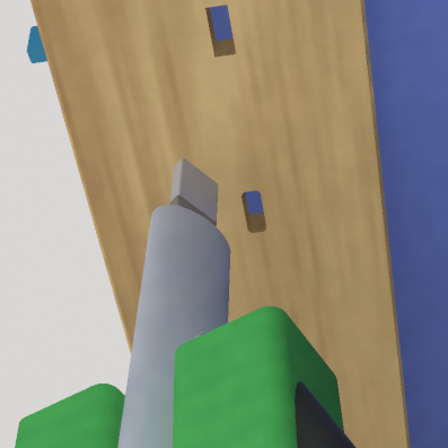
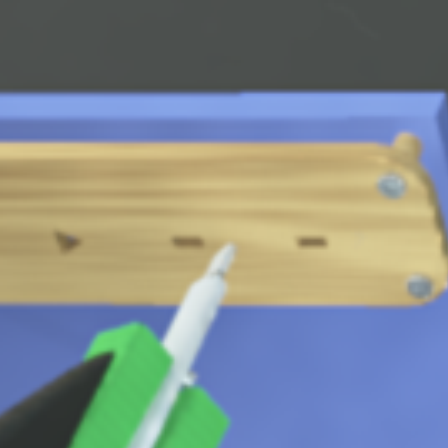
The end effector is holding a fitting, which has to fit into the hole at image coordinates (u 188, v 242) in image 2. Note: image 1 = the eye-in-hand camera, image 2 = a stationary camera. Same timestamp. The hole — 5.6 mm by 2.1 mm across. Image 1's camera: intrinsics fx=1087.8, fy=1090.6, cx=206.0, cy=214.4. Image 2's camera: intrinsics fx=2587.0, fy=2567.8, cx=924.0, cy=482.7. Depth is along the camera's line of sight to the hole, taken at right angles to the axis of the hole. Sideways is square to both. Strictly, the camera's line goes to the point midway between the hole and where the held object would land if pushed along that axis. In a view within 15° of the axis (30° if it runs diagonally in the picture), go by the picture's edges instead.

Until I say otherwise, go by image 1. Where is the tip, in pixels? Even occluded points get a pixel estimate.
(196, 175)

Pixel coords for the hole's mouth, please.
(254, 212)

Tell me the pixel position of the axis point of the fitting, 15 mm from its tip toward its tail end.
(188, 264)

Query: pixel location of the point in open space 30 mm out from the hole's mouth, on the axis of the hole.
(253, 401)

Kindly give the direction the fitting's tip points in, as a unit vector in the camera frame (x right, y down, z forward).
[0.04, -0.56, 0.83]

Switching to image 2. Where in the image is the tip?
(226, 252)

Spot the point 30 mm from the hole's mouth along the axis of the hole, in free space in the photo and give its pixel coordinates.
(131, 356)

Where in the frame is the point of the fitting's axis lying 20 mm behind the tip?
(189, 329)

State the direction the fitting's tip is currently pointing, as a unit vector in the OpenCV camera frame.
[0.11, -0.69, 0.71]

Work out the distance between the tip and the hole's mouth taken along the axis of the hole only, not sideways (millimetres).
7.9

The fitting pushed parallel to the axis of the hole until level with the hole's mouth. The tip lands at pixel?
(240, 223)

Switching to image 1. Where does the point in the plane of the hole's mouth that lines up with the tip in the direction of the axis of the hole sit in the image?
(200, 136)

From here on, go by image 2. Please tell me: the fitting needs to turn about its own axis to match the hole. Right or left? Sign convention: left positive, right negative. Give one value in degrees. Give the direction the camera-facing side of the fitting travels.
-39

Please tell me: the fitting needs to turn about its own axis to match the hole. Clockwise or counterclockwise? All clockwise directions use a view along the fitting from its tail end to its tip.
Clockwise

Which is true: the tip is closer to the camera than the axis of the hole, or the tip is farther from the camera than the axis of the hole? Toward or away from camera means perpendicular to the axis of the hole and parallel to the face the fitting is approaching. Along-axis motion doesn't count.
Closer

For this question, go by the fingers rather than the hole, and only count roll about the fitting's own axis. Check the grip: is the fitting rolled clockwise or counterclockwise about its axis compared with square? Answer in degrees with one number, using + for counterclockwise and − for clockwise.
+17

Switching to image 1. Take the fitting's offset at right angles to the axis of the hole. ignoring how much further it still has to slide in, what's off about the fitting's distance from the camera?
it's too close

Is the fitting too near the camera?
Yes
